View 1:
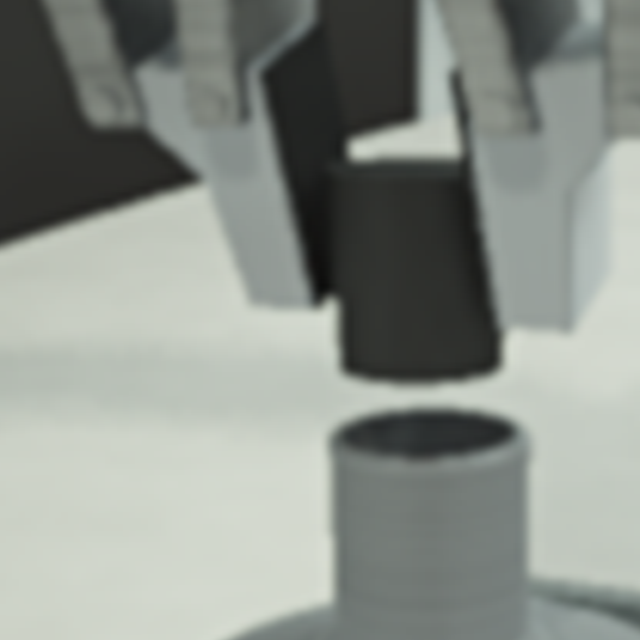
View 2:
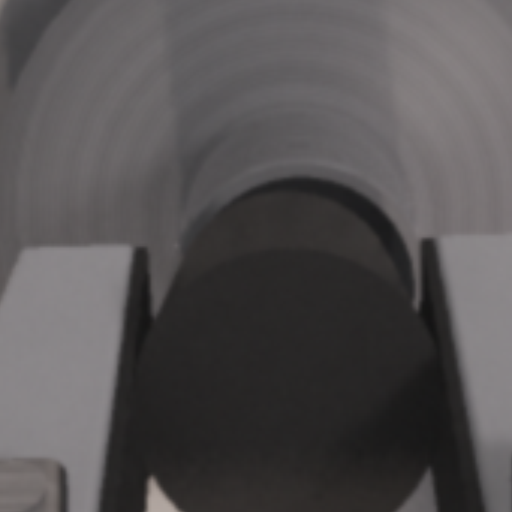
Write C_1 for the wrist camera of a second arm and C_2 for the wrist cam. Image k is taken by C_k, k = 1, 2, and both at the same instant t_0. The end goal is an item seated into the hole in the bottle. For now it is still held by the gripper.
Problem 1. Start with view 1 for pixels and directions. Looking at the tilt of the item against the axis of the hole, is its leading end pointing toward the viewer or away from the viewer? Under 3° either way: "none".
none
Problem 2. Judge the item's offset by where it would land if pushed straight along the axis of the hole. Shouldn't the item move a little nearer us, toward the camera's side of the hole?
Yes
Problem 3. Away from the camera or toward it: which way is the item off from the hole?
away
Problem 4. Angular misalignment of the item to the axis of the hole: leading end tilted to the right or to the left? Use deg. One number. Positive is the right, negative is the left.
0
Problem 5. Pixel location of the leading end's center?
[421, 366]
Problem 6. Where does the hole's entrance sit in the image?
[428, 432]
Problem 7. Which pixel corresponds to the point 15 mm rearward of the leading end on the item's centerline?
[420, 246]
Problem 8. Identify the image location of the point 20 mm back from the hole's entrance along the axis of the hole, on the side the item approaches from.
[427, 273]
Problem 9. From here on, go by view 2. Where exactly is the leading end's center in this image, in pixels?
[286, 303]
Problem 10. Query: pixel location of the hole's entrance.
[301, 289]
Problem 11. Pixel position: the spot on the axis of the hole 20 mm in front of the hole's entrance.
[305, 361]
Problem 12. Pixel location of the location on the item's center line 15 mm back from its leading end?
[287, 357]
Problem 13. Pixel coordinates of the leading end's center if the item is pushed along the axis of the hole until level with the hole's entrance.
[285, 277]
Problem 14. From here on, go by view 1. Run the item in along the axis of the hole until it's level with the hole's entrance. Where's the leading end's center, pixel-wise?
[422, 428]
